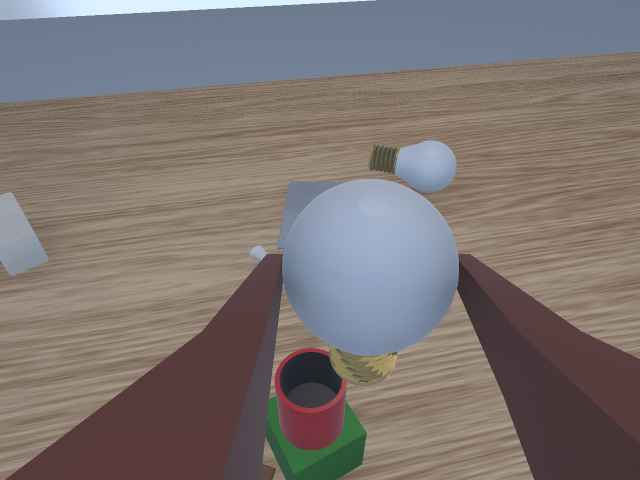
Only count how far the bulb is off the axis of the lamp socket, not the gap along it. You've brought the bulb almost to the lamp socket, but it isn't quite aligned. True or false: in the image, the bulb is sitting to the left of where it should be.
False
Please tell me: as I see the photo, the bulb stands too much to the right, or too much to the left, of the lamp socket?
Too much to the right
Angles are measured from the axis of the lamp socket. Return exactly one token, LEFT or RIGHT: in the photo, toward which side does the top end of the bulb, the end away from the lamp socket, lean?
LEFT
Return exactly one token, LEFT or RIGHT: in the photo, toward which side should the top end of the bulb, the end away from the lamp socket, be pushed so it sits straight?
RIGHT
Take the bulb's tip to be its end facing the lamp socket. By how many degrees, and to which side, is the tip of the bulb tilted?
2° to the right
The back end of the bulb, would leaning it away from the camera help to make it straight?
Yes
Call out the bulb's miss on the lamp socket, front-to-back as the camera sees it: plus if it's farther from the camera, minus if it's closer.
-6.8 mm
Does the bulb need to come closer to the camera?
No.
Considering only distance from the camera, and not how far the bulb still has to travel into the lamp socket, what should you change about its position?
Move it farther from the camera
